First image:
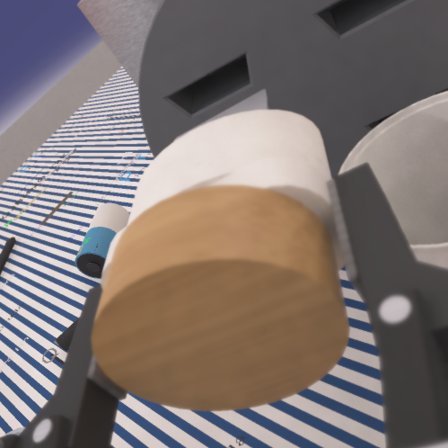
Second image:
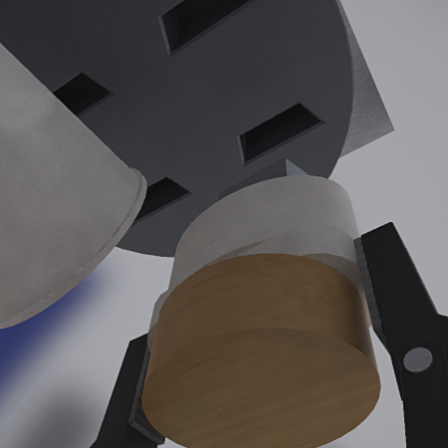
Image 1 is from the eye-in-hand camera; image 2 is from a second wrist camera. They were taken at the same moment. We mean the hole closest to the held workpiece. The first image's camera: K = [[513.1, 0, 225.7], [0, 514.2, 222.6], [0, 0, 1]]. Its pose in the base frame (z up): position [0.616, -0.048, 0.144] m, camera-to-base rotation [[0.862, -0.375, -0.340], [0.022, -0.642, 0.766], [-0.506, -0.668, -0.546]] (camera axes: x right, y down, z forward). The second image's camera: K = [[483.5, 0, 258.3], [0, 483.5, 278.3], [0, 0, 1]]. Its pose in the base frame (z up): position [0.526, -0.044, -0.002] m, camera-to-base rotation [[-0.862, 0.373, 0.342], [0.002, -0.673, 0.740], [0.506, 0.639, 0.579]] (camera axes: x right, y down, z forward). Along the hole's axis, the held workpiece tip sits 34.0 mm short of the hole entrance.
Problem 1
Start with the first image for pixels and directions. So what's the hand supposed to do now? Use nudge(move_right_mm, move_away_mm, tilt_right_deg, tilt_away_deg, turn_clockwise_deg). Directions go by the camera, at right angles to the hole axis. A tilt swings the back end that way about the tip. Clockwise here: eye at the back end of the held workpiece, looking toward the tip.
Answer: nudge(-5.8, 3.8, 0, 0, 1)
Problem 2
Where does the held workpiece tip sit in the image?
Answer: [227, 126]
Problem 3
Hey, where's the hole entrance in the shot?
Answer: [212, 89]
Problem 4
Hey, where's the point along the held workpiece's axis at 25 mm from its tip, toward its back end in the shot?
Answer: [225, 169]
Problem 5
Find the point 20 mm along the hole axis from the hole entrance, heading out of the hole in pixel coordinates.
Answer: [210, 114]
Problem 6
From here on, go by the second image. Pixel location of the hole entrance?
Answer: [275, 132]
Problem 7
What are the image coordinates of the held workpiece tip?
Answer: [259, 186]
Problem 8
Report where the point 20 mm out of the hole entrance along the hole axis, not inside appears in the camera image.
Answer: [276, 157]
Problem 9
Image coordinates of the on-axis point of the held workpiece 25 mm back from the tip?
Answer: [259, 229]
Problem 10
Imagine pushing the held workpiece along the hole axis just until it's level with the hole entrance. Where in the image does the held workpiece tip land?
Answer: [259, 140]
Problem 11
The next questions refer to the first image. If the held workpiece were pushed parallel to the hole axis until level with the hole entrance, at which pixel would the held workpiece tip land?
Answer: [228, 80]
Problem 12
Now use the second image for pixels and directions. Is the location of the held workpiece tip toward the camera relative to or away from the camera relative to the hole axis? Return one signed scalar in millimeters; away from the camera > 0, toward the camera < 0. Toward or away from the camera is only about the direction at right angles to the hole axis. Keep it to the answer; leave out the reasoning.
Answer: 3.2
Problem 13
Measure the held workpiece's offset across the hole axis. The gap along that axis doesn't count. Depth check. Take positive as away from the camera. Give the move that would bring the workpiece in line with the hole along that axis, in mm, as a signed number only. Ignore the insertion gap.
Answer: -3.2
